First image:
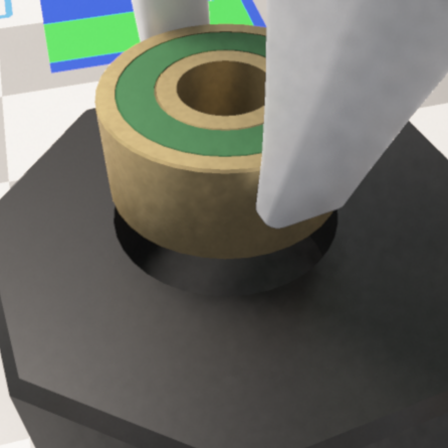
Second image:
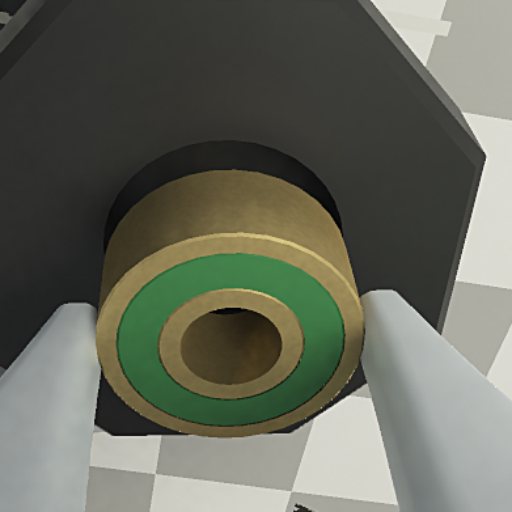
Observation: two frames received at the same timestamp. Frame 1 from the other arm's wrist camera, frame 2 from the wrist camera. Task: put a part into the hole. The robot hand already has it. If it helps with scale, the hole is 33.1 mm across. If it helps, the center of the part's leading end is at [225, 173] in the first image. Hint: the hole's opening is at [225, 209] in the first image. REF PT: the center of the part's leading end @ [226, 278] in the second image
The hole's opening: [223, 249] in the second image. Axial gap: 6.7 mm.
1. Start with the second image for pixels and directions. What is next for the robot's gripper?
It's lined up and straight, so slide it straight in.
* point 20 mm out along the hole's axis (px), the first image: [225, 91]
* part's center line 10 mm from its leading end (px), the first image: [225, 113]
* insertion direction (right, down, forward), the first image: [0.00, 0.67, 0.75]
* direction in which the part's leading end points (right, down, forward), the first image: [0.00, 0.67, 0.75]
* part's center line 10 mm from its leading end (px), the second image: [229, 326]
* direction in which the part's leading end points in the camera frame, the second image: [-0.05, -0.65, 0.75]
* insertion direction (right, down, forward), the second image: [-0.05, -0.65, 0.75]
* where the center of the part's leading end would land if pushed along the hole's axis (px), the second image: [224, 249]
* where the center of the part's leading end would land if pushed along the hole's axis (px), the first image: [225, 208]
